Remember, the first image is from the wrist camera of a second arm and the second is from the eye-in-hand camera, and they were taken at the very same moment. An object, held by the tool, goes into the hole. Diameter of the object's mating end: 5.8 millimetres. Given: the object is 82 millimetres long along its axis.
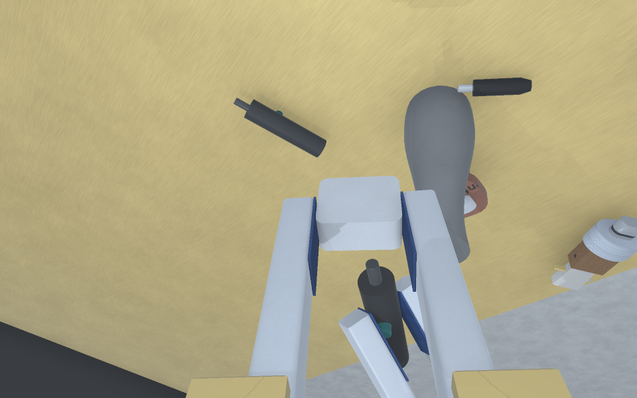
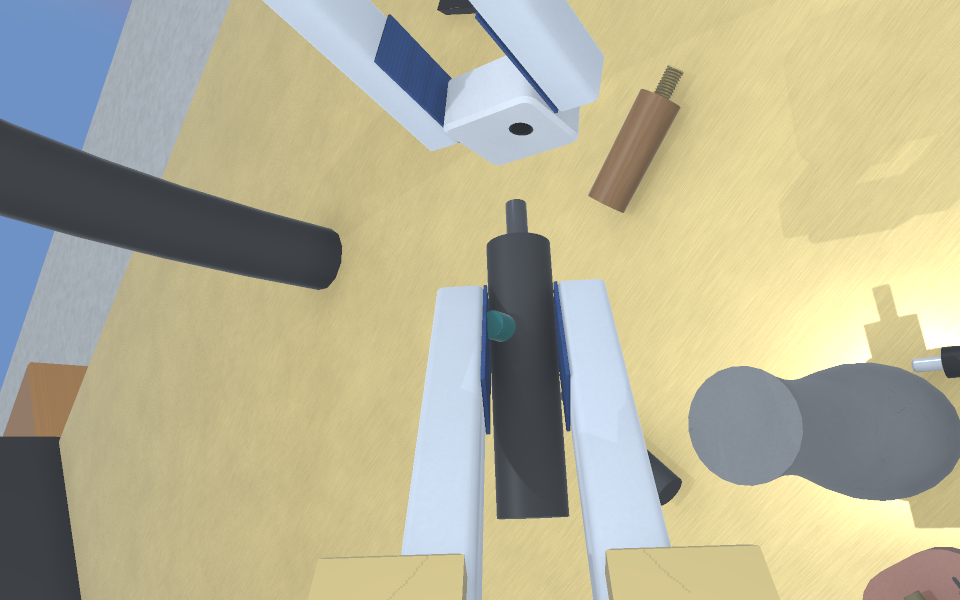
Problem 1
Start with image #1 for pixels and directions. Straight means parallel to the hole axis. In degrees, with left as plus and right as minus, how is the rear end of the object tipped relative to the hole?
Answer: -7°
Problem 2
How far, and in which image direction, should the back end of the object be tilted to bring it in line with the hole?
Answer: 7° to the left
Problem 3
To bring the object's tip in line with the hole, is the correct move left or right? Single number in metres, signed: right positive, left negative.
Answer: 0.0011
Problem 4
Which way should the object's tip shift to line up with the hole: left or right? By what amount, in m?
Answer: Right, 0.0011 m
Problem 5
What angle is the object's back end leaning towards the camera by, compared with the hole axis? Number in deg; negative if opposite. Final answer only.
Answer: -2
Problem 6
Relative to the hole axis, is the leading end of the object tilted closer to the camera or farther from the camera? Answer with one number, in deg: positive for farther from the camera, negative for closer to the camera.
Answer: -2
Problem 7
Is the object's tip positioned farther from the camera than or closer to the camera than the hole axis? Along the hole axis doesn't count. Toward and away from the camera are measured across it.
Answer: Farther
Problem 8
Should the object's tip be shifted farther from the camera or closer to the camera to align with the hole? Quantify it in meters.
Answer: Closer, 0.0016 m
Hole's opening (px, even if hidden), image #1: (373, 230)
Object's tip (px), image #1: (371, 263)
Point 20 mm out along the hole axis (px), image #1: (374, 263)
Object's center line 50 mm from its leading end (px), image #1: (386, 325)
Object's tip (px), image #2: (515, 203)
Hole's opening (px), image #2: (521, 129)
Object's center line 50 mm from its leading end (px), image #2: (525, 384)
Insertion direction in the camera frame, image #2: [0.08, -0.96, 0.28]
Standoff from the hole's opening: 0.0218 m
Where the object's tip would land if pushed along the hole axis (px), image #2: (520, 132)
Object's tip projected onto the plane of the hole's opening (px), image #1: (370, 228)
